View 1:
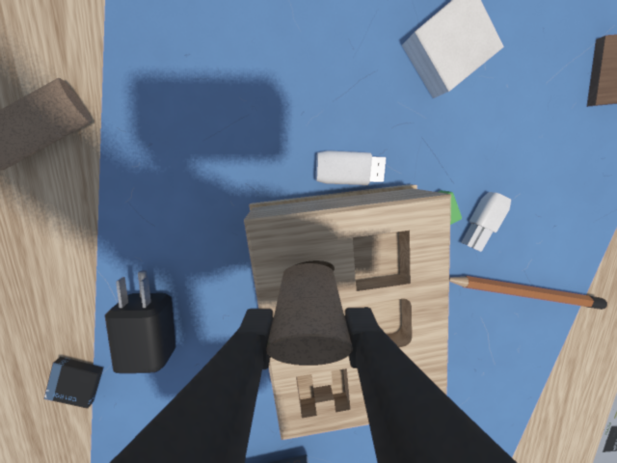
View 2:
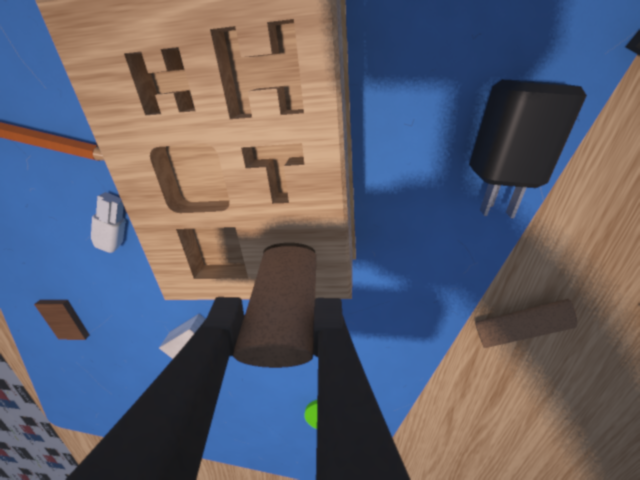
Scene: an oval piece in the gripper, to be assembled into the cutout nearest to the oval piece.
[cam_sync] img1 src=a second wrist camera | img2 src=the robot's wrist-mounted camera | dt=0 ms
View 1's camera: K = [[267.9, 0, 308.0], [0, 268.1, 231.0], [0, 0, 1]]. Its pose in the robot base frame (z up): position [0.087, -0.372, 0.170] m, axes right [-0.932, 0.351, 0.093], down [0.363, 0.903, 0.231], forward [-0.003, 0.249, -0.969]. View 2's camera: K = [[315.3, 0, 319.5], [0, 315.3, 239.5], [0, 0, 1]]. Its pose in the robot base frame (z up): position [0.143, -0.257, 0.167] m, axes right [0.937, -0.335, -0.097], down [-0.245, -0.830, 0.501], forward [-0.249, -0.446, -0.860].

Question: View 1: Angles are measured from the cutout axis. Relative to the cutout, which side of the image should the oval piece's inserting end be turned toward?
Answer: Left

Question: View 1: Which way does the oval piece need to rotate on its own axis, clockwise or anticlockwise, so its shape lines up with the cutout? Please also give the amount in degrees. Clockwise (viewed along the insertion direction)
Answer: 6 degrees anticlockwise

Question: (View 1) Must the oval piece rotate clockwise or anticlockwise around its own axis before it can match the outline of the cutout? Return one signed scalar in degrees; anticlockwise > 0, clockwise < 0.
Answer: 6

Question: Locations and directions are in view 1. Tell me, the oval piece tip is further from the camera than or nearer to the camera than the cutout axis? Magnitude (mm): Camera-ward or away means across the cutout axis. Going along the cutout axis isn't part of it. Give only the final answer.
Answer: 0.2 mm nearer

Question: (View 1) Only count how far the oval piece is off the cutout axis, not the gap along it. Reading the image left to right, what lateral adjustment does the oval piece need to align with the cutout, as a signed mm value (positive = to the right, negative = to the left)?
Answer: +0.9 mm

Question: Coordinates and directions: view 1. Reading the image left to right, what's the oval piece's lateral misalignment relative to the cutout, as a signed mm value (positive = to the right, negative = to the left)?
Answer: -0.9 mm
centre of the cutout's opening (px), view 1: (309, 271)
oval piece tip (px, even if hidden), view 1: (308, 273)
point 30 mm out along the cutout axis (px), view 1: (317, 300)
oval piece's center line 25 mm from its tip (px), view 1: (308, 298)
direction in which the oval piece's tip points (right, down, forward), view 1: [0.00, -0.24, 0.97]
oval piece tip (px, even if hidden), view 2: (289, 255)
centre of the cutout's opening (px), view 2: (288, 252)
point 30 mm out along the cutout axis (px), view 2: (274, 295)
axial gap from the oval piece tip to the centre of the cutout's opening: 2.3 mm
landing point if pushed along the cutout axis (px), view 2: (290, 252)
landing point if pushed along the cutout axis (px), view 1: (308, 271)
